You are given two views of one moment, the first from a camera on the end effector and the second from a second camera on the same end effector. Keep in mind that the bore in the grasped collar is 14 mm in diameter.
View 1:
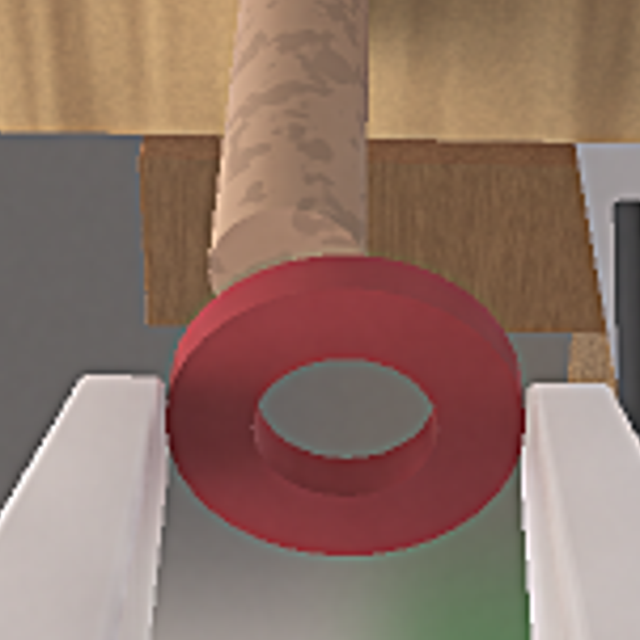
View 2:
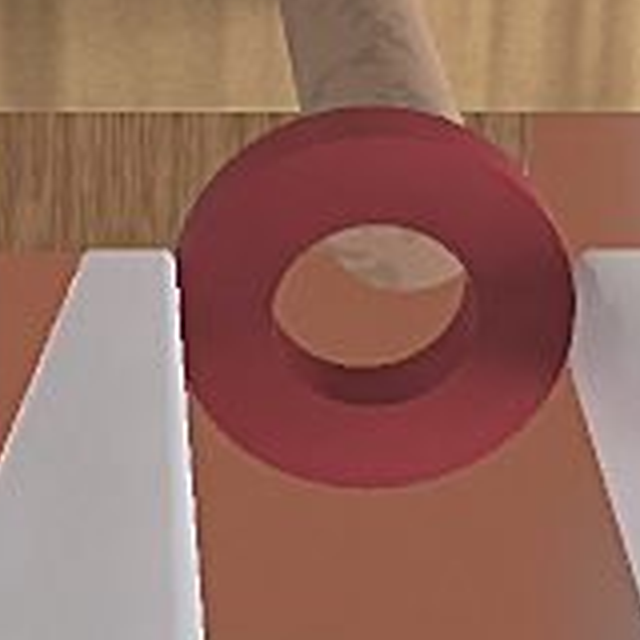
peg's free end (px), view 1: [287, 273]
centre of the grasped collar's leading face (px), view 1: [346, 392]
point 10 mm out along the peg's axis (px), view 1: [283, 349]
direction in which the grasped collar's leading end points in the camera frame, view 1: [-0.01, -0.60, 0.80]
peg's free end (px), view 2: [407, 217]
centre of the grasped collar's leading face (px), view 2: [365, 279]
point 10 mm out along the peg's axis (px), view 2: [430, 296]
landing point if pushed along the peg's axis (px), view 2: [344, 186]
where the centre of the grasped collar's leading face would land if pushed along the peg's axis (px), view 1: [347, 299]
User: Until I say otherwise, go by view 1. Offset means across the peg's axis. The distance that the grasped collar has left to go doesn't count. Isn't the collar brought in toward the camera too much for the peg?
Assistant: No
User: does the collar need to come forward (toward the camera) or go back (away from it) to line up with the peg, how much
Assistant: forward, 3 mm
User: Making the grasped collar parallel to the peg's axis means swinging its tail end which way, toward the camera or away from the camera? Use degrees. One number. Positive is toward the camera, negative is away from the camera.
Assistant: 1
